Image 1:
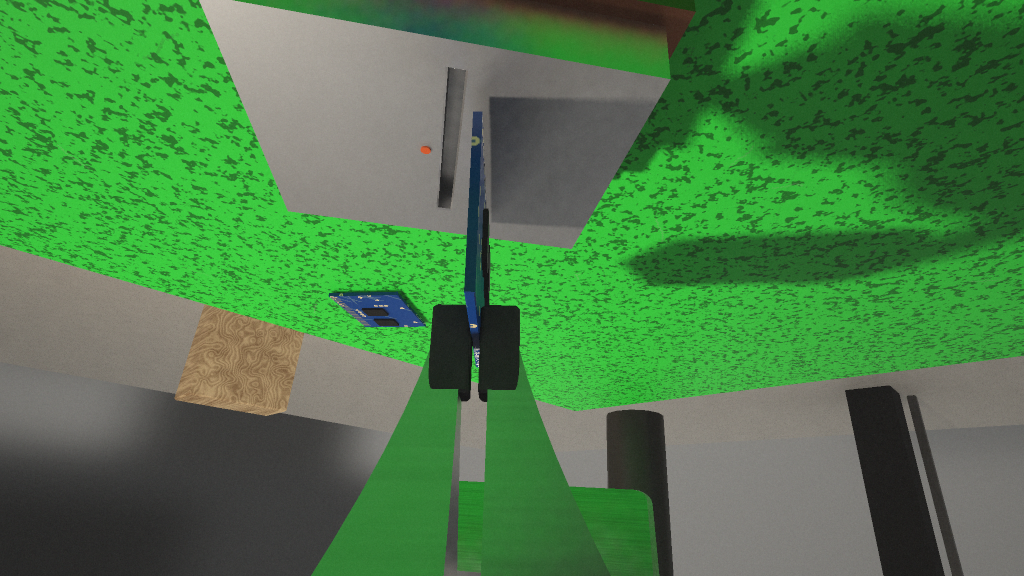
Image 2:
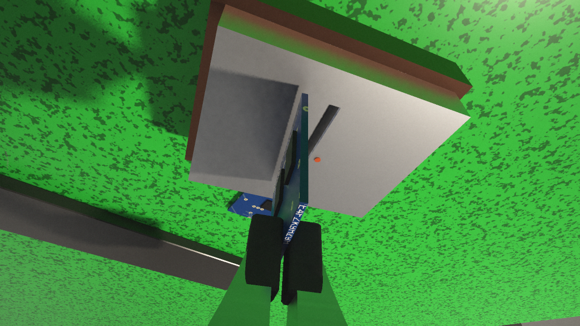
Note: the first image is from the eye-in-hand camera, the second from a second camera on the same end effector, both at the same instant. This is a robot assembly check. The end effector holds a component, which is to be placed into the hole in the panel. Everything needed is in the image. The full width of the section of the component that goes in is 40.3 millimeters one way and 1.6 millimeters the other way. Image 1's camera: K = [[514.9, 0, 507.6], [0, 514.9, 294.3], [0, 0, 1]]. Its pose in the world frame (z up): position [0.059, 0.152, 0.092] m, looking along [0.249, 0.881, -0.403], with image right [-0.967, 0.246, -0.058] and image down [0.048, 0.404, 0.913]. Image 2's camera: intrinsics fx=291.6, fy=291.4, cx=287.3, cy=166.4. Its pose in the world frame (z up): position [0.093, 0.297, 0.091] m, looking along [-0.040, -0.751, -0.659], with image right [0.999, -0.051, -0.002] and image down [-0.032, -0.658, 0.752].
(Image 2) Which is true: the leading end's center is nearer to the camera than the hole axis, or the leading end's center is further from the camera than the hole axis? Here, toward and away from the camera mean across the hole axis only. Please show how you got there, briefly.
Image 2: leading end at x=288, y=148, hole at x=304, y=155
Image 1: leading end at x=481, y=182, hole at x=449, y=152
Let g be the gap along the axis, d the offset away from image 2's camera, and s the offset to the right in image 2
s ≈ -5.1 mm
In image 2 it looks -2.4 mm out along the axis: 0.73 g + 0.69 d + 0.03 s = -2.4
In image 1 it looks 4.7 mm out along the axis: 0.78 g - 0.57 d + 0.26 s = 4.7
Solving: g = 3.0 mm, d = -6.4 mm
So: nearer

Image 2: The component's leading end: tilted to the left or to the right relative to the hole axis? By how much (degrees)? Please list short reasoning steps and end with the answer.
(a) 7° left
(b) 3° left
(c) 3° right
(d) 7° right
Leading end at x=288, y=148
20 mm back along its center line: x=284, y=203
If it were straight, that would be at x=287, y=204
The difference has a component of 3.4 px to the left
At about 3.91 px/mm, that's 3.4 / 3.91 = 0.9 mm
Its back end leans asin(0.9 / 20) = 3° that way, so its leading end points to the right
So: c

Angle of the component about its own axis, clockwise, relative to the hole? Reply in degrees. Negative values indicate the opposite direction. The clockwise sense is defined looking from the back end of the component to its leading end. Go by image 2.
-8

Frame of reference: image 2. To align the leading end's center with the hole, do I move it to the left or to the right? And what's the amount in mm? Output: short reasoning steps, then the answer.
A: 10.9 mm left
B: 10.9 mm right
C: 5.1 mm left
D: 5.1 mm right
Leading end at x=288, y=148, hole at x=304, y=155
Gap along the axis ≈ 3.0 mm
Pushed straight in, it lands at x=288, y=141
Its miss has a component of 16.1 px to the left
Scale that way ≈ 3.17 px/mm
Offset = 16.1 / 3.17 = 5.1 mm
So: D

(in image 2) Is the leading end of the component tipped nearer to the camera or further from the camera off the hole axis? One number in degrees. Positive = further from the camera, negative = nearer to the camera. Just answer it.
1

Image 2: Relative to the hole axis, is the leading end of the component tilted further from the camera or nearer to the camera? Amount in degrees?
further, 1°
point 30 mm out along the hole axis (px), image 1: x=431, y=290
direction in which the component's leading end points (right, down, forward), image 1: [0.01, -0.92, 0.40]
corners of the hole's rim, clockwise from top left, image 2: x=329, y=105, x=339, y=108, x=286, y=192, x=278, y=190
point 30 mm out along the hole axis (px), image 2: x=308, y=241
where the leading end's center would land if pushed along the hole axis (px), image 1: x=482, y=170
